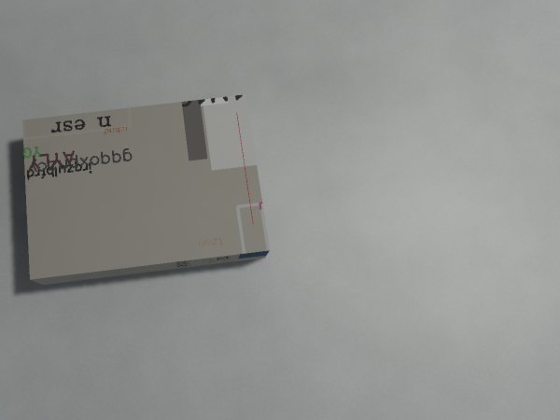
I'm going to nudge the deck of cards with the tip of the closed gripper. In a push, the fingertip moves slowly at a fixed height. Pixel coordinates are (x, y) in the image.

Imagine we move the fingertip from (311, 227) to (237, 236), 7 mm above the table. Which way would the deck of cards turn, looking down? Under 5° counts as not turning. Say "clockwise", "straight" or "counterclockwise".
clockwise
